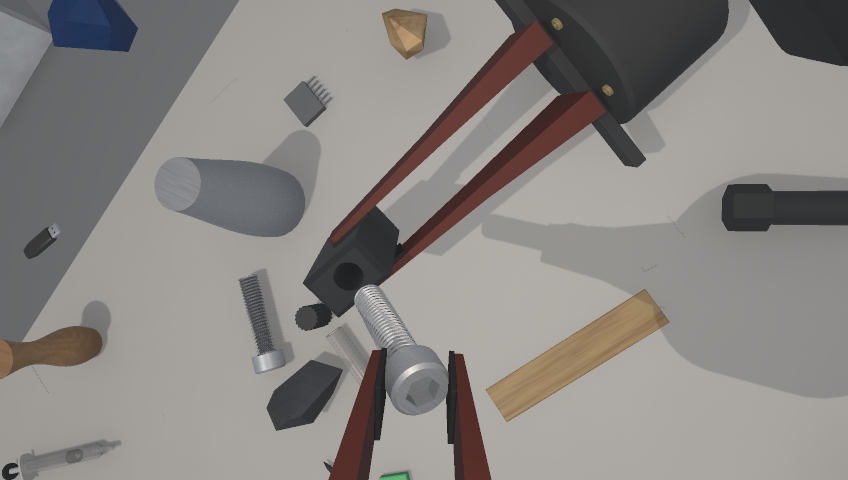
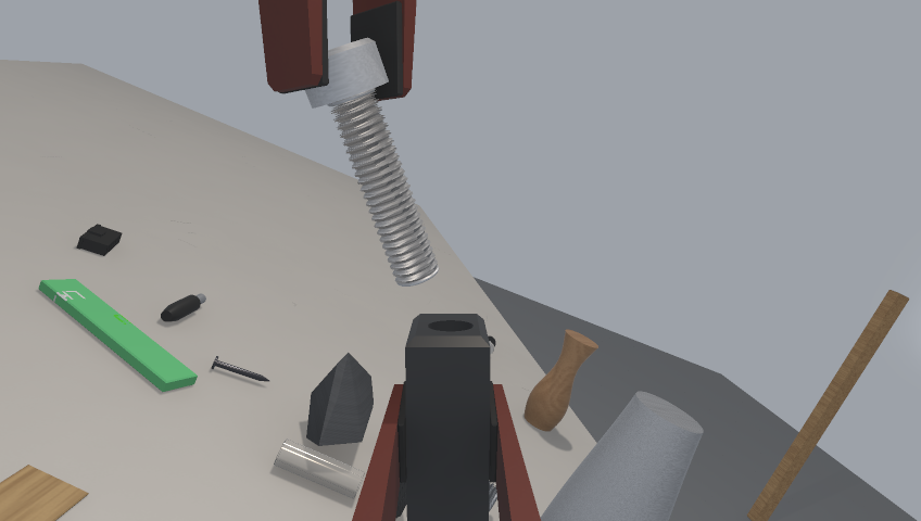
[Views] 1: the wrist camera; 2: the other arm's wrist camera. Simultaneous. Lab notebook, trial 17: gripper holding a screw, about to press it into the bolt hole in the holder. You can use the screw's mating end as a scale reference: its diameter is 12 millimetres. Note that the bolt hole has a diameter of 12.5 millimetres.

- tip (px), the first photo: [368, 297]
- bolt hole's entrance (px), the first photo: [348, 276]
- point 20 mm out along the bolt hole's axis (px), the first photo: [340, 298]
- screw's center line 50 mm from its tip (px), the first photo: [413, 376]
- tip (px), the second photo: [418, 276]
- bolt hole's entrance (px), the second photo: [450, 325]
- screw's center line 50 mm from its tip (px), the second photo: [346, 83]
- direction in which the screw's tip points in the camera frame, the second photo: [0.31, 0.89, 0.35]
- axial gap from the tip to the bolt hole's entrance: 14 mm
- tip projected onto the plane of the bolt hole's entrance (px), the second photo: [418, 330]
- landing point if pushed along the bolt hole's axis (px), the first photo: [372, 282]
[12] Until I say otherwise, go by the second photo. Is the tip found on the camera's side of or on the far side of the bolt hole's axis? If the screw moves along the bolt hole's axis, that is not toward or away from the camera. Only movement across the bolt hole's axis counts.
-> camera's side
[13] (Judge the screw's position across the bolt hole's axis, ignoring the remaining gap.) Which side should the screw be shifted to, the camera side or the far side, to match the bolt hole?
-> The far side, 5 mm.
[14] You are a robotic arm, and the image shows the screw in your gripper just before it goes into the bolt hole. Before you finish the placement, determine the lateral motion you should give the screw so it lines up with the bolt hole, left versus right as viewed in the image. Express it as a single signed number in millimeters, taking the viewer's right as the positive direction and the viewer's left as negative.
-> +8 mm
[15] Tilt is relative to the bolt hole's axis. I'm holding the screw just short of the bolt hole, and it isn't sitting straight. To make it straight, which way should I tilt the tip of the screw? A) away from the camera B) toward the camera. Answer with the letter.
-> B
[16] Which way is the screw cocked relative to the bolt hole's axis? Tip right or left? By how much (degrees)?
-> right, 18 deg
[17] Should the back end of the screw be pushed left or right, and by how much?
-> Right, 18°
